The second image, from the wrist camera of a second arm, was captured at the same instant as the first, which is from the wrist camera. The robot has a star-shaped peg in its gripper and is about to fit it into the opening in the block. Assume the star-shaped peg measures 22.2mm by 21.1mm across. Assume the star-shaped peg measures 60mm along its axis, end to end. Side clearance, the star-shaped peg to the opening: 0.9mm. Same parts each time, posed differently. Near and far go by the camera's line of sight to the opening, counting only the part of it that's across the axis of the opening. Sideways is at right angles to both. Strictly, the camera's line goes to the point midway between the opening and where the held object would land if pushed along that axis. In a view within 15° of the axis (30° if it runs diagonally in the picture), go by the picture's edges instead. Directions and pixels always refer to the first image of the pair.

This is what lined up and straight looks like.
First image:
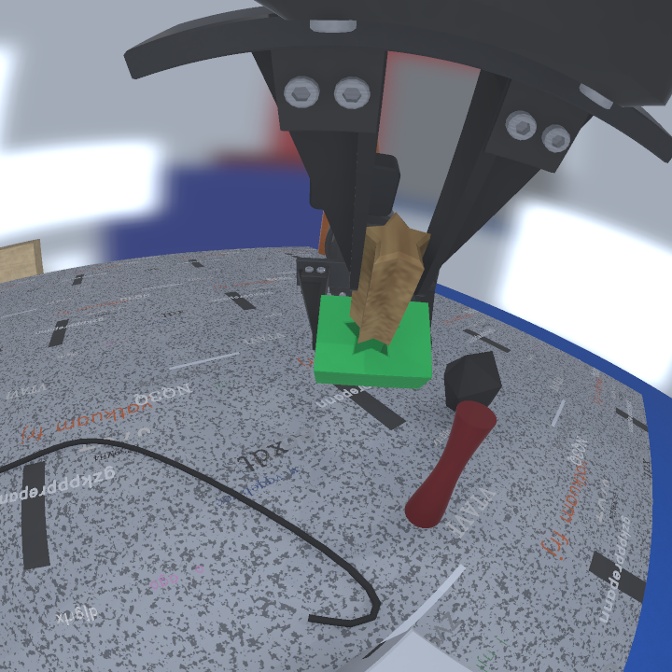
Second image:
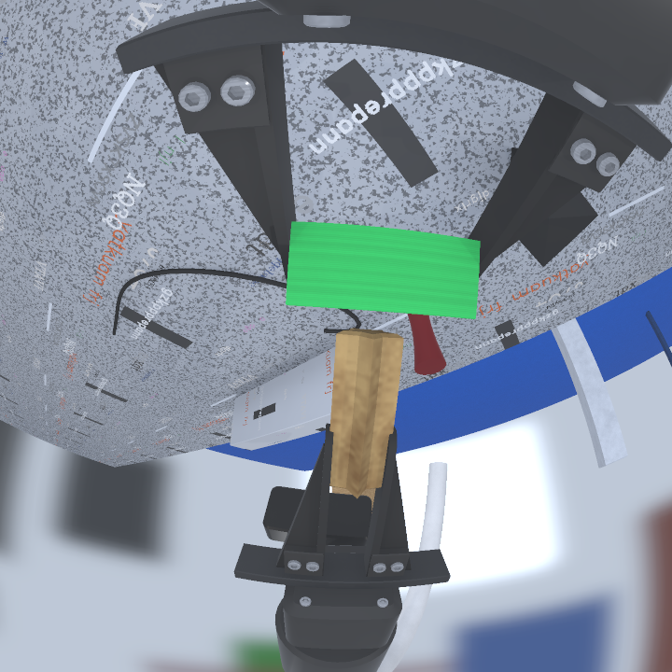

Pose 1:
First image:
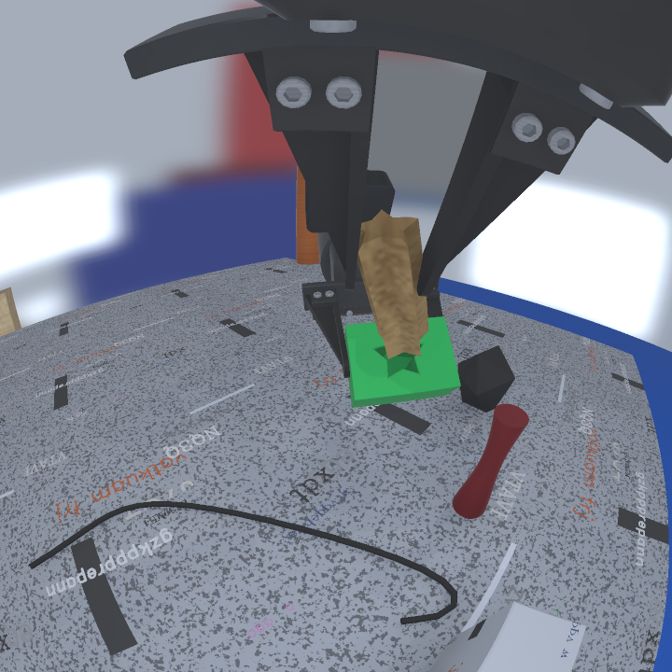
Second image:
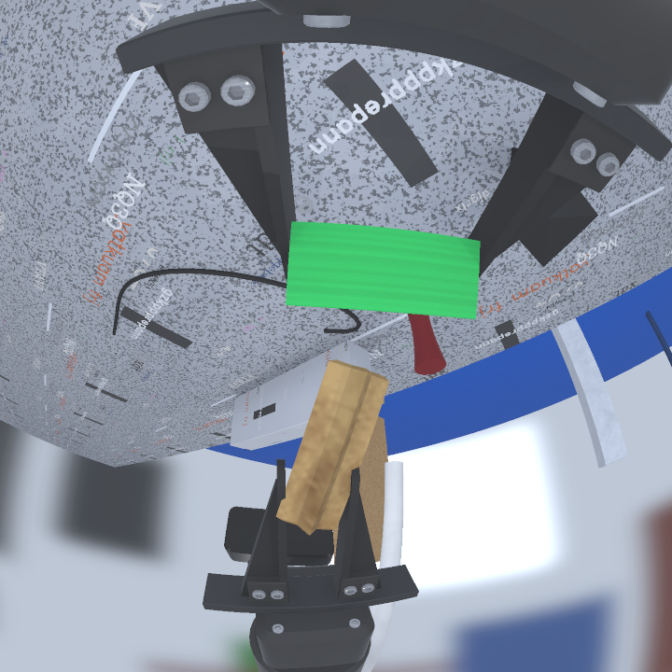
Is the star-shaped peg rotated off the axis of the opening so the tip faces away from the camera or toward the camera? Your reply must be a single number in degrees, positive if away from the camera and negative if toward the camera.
-2.2
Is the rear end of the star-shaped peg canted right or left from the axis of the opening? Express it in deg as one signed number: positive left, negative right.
21.3
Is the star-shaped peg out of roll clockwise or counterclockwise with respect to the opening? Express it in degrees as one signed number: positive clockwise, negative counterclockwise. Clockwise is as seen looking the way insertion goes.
9.7
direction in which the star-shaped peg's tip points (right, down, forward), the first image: [0.28, 0.57, 0.77]

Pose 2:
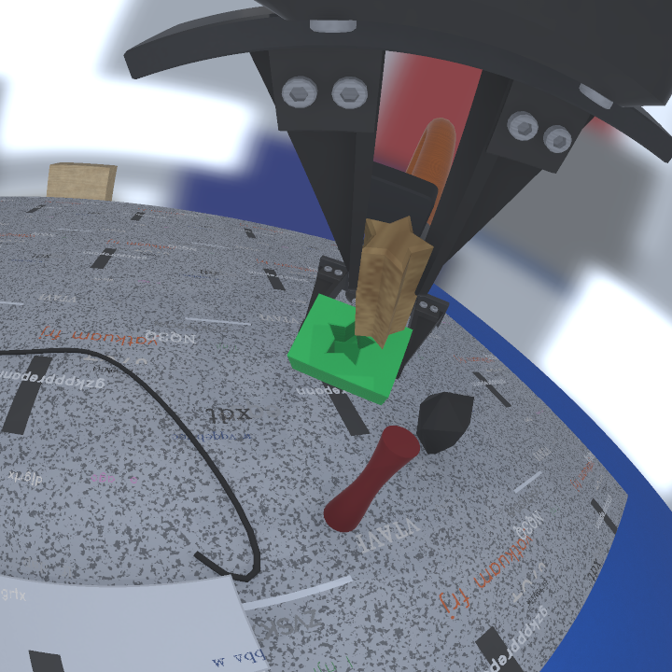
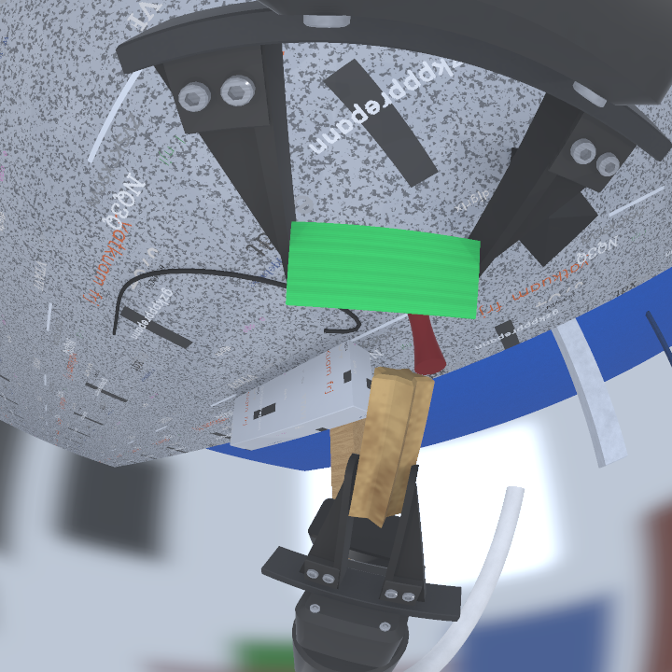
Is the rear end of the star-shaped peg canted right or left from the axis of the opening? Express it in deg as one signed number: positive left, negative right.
3.0
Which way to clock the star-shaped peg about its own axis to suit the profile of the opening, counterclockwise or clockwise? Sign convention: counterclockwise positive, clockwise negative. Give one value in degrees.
7.3
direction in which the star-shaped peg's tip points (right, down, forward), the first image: [0.04, 0.39, 0.92]

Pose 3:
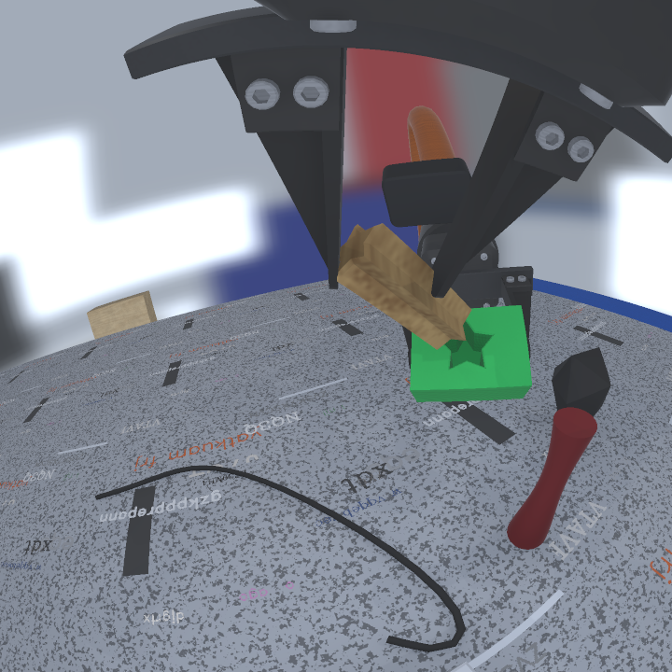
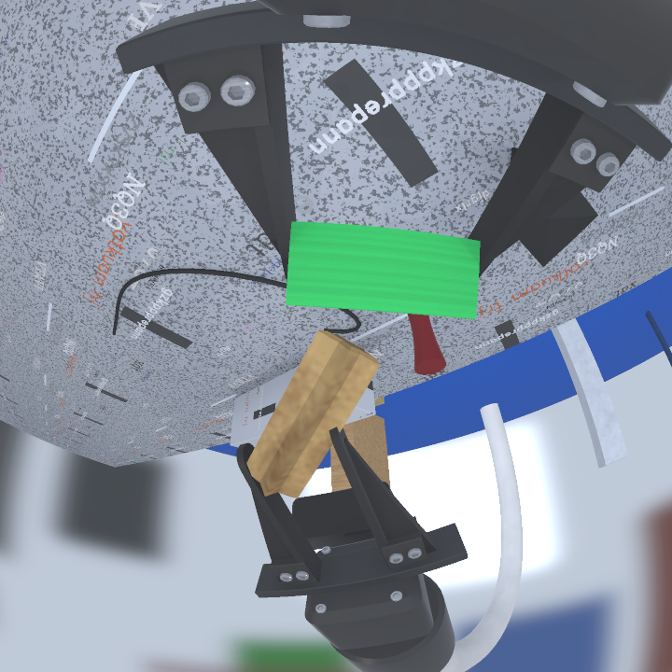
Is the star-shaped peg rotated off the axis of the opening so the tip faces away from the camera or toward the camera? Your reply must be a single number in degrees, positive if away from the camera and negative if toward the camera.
-2.5
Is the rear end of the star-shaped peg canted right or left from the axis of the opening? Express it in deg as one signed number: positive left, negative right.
25.4
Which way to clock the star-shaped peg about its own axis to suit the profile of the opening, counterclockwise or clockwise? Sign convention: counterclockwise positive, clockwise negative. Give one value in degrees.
-2.8
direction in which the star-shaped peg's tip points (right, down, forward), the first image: [0.74, 0.39, 0.55]

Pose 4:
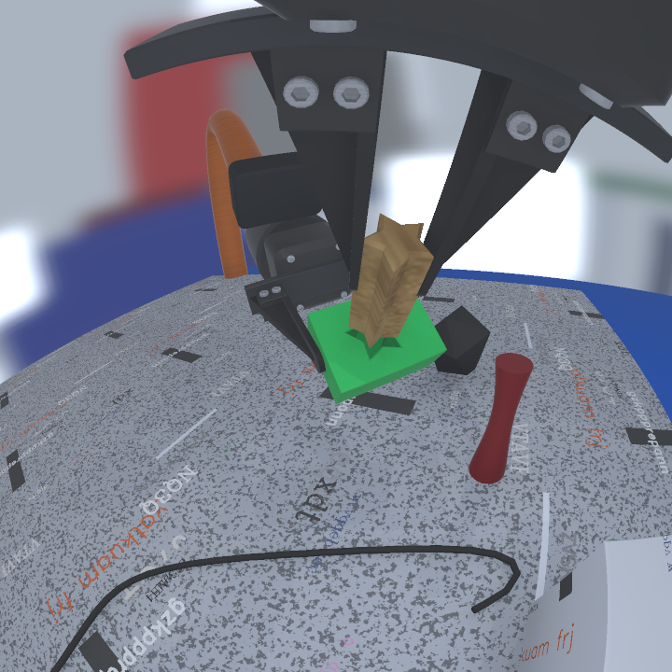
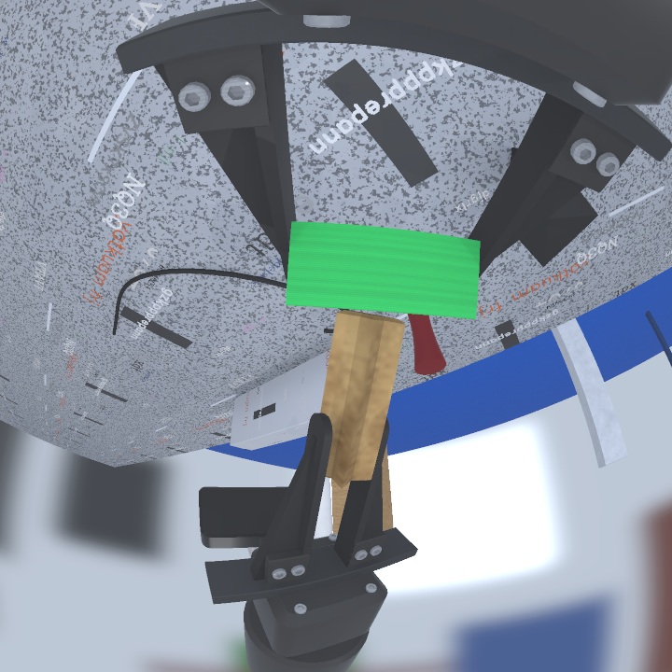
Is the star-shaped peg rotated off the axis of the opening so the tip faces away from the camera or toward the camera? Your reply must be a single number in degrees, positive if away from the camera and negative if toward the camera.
4.0
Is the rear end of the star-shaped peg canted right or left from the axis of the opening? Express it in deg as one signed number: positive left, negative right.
4.0
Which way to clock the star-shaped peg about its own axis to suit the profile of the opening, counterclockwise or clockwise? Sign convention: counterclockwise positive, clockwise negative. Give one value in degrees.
-0.2
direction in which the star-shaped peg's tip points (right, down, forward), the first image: [-0.01, 0.39, 0.92]
